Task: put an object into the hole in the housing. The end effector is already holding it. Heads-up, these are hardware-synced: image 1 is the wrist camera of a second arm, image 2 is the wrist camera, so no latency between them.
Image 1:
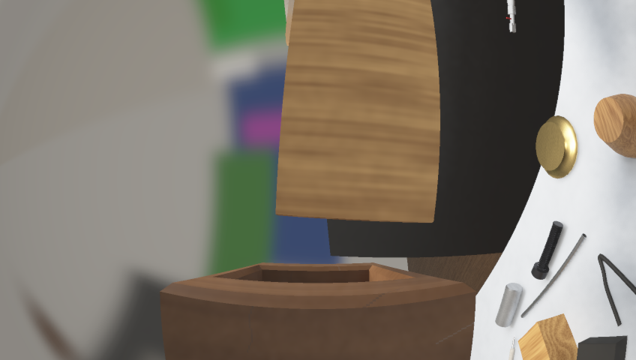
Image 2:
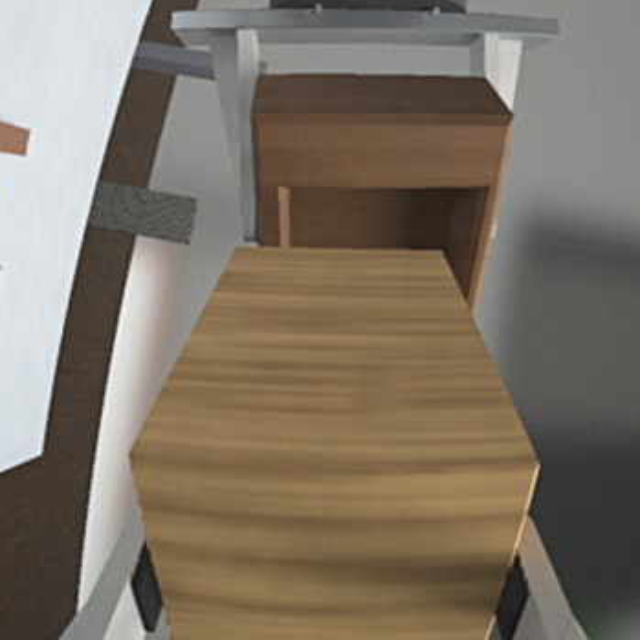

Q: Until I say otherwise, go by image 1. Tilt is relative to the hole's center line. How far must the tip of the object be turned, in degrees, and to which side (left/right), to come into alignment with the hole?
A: 5 degrees, right

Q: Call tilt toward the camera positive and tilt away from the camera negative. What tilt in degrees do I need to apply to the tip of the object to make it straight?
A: +18°

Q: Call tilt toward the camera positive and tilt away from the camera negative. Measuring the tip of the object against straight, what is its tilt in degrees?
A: -18°

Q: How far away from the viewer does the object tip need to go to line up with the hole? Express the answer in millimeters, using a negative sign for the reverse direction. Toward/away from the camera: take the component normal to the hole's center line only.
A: -3.3

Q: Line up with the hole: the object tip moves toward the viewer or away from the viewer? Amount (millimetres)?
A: toward, 3.3 mm

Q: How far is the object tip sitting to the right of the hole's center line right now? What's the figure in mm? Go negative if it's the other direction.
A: 12.9

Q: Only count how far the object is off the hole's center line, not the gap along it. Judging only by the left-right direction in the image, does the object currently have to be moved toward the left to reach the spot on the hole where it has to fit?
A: Yes

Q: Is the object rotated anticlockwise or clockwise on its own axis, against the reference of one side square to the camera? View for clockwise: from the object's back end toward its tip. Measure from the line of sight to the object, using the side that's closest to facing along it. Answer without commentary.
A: anticlockwise

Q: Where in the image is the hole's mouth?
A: (314, 272)

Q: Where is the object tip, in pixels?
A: (348, 207)

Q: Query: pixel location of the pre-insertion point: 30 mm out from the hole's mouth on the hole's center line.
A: (314, 191)

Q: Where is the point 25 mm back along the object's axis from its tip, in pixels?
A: (353, 142)

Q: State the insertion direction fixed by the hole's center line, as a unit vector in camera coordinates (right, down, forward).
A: [0.00, 0.96, -0.27]

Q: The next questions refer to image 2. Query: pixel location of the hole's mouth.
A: (380, 269)

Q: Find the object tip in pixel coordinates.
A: (336, 339)

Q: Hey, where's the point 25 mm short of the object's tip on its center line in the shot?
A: (335, 393)

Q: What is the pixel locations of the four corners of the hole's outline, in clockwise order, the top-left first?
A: (286, 192), (482, 191), (454, 330), (291, 334)

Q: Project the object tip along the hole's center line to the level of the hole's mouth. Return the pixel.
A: (332, 276)

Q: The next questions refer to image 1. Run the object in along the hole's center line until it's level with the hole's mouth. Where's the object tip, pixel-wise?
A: (349, 271)
